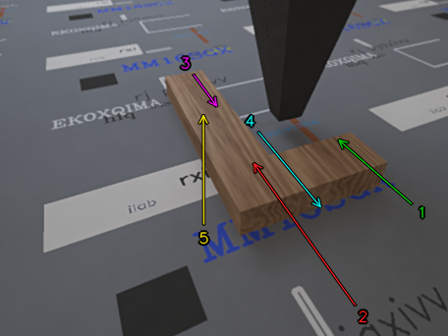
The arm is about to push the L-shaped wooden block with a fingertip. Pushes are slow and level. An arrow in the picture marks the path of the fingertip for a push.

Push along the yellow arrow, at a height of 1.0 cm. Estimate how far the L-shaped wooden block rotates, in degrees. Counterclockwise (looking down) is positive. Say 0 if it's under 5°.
-8
